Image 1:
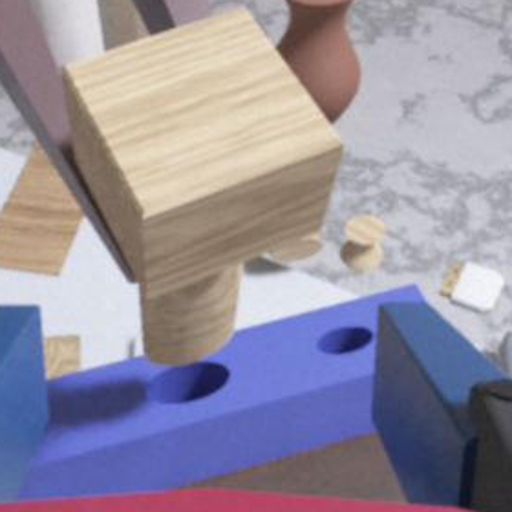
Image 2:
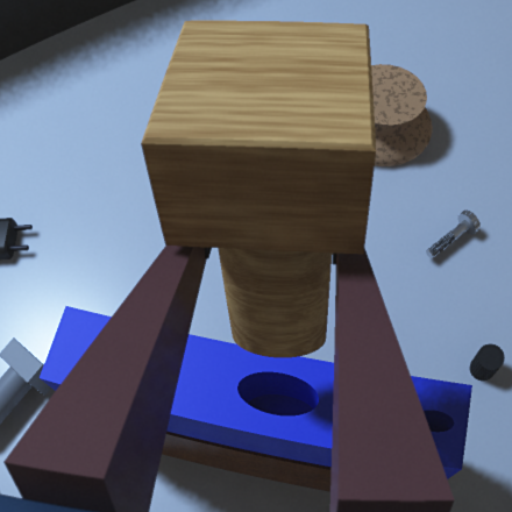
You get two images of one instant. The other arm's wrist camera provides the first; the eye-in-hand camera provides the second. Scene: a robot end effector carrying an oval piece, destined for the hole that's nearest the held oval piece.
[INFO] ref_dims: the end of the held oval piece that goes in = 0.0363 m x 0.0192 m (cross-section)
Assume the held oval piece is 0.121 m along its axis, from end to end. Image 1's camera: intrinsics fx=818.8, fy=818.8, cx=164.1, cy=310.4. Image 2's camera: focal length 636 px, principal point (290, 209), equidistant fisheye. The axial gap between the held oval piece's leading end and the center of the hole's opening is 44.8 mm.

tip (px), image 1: (189, 337)
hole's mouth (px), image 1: (187, 382)
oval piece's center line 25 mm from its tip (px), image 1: (190, 303)
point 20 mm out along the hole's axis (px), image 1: (185, 354)
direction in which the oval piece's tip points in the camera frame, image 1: [0.01, 0.49, 0.87]
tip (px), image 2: (278, 336)
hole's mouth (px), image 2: (277, 393)
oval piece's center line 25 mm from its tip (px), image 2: (277, 299)
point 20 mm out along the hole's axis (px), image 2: (275, 380)
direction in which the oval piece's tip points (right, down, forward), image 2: [0.01, 0.67, 0.74]
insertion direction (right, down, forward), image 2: [0.03, 0.53, 0.85]
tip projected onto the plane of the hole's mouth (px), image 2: (284, 371)
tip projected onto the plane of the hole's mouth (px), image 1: (194, 403)
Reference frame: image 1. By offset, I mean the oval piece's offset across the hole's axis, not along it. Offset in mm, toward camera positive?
10.8 mm
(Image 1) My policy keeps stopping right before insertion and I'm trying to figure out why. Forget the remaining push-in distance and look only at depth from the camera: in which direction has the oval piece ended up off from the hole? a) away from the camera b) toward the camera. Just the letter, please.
b
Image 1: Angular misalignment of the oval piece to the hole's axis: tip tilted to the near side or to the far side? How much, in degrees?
far side, 10°
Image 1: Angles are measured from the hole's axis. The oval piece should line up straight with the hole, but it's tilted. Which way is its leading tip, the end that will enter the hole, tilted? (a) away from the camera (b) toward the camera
a
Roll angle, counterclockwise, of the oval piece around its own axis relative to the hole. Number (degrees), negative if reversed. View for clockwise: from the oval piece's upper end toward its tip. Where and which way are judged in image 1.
9
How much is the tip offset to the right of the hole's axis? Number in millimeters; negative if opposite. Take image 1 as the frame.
1.9
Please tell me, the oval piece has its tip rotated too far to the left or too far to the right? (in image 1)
Too far to the left.
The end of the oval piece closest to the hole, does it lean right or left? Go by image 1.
It leans left.
